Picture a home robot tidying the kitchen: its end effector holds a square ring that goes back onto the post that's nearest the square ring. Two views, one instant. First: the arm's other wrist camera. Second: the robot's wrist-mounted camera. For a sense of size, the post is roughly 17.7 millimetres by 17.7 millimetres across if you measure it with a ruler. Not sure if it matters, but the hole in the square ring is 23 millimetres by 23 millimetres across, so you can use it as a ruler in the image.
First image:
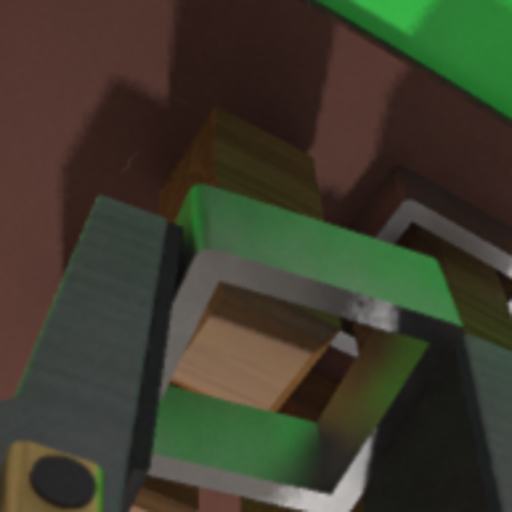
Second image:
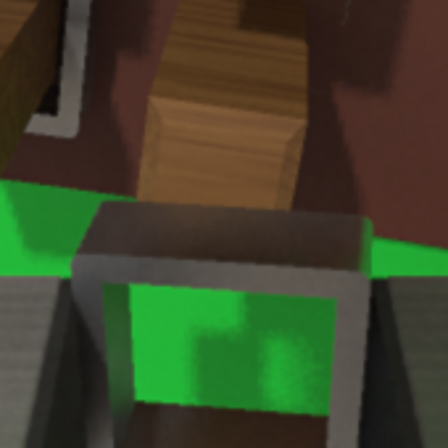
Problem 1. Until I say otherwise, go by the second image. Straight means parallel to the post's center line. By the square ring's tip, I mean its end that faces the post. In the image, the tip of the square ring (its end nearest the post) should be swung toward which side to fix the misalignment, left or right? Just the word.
left
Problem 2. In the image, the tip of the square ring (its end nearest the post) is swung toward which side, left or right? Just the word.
right
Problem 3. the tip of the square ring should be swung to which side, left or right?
left
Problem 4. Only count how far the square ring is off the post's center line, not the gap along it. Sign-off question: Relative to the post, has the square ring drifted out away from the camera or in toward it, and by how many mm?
Out away from the camera, 11.7 mm
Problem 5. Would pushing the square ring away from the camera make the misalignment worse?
Yes
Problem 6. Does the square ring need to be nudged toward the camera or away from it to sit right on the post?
Toward it
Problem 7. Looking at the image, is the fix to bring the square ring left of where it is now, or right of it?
The fix is to bring it left.
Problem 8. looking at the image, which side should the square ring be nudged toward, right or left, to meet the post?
left
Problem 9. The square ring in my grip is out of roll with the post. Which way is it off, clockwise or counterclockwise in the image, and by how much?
Counterclockwise, by 8°.
